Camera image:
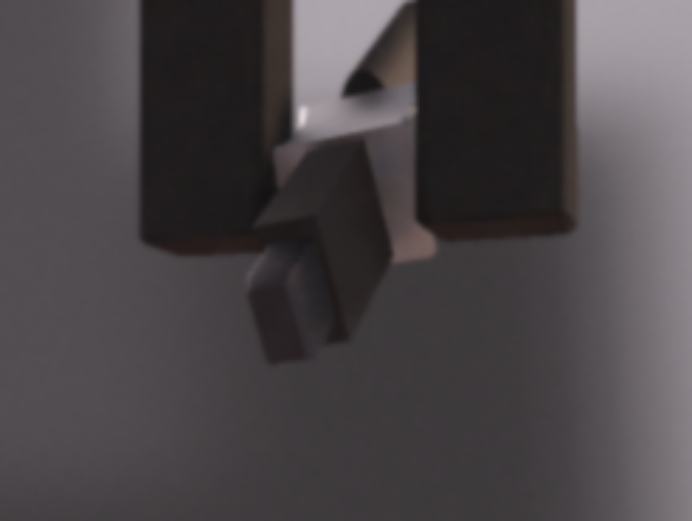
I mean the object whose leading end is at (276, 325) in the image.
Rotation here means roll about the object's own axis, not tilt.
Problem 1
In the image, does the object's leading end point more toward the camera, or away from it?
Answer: toward
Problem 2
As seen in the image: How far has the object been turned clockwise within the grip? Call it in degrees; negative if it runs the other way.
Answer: -7.9
